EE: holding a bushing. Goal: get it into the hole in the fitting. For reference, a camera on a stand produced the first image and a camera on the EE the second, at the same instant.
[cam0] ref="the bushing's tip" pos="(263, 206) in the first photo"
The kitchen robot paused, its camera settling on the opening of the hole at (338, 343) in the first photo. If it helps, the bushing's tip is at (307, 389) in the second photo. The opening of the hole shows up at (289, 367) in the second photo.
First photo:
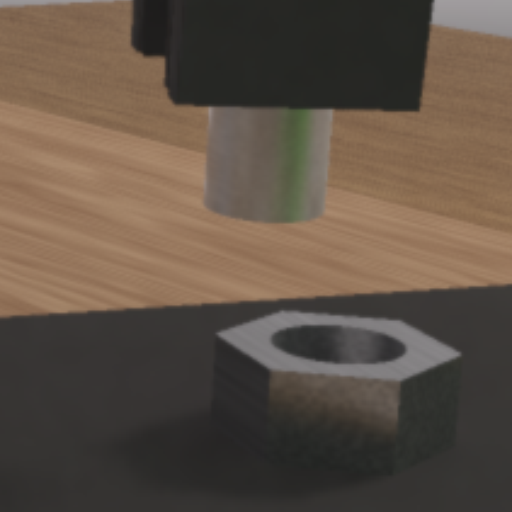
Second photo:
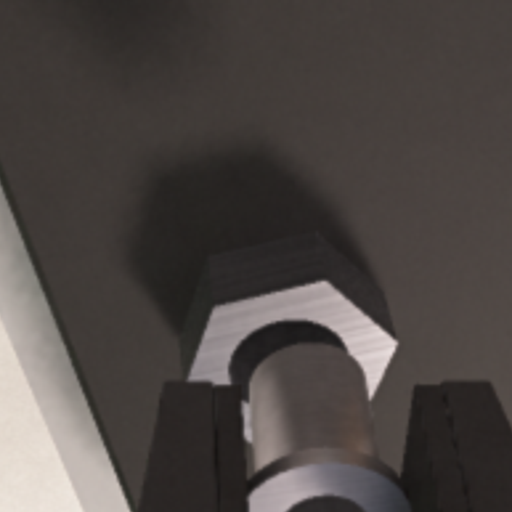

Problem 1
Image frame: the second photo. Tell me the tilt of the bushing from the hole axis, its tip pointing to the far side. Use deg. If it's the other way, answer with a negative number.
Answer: 1

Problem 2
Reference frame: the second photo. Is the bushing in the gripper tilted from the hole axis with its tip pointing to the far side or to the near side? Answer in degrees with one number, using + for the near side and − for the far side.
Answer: -1

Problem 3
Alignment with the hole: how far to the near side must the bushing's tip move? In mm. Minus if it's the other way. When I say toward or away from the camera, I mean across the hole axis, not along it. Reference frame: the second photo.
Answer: -8.3

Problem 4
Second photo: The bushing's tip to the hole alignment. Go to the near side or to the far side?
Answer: Far side

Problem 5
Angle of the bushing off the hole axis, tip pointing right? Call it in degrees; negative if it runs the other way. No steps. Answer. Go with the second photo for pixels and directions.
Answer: 2
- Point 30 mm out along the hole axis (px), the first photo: (360, 42)
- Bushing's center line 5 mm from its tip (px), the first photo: (267, 156)
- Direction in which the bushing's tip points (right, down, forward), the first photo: [-0.06, 0.97, 0.23]
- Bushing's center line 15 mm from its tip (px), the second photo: (319, 493)
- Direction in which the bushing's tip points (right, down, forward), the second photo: [0.00, -0.66, 0.75]
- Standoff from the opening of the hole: 13.7 mm
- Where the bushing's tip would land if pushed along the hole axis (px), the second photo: (292, 306)
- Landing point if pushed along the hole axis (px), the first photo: (254, 343)

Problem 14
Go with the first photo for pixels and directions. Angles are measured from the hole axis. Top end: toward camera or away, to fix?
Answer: away

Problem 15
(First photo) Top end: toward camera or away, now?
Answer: toward

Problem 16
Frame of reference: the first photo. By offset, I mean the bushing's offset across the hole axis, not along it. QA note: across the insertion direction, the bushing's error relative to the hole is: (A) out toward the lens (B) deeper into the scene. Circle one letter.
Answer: A

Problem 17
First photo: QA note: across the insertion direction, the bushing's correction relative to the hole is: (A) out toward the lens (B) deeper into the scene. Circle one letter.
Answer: B

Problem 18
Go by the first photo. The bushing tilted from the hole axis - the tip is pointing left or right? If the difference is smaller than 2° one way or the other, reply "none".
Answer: none
